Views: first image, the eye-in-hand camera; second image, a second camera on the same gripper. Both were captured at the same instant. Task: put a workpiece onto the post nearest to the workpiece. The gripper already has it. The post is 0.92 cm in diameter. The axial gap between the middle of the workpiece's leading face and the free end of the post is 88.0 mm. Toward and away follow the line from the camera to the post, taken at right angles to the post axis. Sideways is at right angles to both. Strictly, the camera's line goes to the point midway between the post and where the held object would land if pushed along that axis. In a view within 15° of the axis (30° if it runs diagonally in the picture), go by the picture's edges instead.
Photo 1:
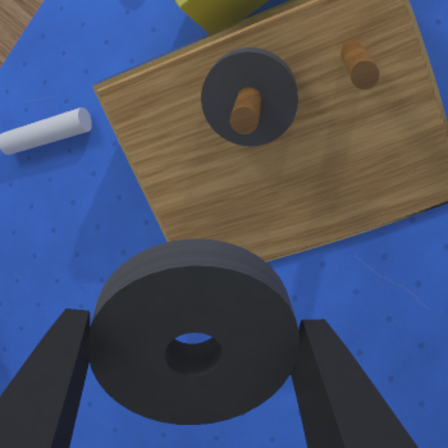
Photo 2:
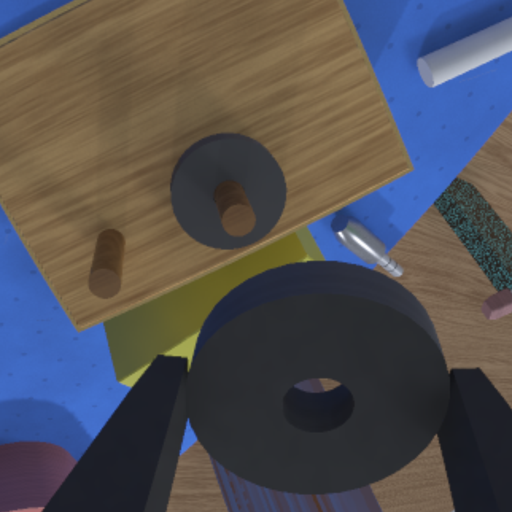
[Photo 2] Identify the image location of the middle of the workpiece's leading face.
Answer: (316, 366)
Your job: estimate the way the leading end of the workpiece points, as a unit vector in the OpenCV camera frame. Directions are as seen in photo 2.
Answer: [0.11, -0.23, 0.97]
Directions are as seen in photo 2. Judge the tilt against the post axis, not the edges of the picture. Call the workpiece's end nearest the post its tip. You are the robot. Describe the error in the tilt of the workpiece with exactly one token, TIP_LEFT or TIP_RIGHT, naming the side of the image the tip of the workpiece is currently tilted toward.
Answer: TIP_RIGHT
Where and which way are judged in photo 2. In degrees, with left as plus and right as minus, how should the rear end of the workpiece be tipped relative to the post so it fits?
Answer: -12°
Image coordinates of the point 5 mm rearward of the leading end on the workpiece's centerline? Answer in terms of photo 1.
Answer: (193, 340)
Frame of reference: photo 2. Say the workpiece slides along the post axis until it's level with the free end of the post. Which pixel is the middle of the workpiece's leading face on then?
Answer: (239, 190)
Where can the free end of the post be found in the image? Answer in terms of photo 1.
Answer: (244, 120)
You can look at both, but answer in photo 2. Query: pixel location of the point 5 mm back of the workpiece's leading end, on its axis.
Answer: (317, 387)
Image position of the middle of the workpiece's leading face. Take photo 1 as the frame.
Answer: (192, 323)
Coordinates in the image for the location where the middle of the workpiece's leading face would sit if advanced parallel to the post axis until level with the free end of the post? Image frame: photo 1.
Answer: (241, 145)
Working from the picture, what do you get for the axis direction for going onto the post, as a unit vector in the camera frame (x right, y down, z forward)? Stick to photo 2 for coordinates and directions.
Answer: [-0.10, -0.16, 0.98]
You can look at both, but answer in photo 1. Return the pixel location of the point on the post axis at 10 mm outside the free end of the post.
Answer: (241, 131)
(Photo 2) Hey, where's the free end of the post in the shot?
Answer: (238, 220)
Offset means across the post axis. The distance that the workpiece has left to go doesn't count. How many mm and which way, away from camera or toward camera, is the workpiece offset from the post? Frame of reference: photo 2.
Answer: 8 mm toward the camera.
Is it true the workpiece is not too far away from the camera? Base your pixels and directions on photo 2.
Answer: Yes
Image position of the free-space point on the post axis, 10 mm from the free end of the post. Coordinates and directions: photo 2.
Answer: (243, 233)
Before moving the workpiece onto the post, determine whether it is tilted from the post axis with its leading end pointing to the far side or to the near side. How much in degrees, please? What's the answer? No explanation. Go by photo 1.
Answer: 6° to the far side
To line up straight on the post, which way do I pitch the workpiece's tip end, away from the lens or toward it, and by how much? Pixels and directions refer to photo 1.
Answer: Toward the lens, 6°
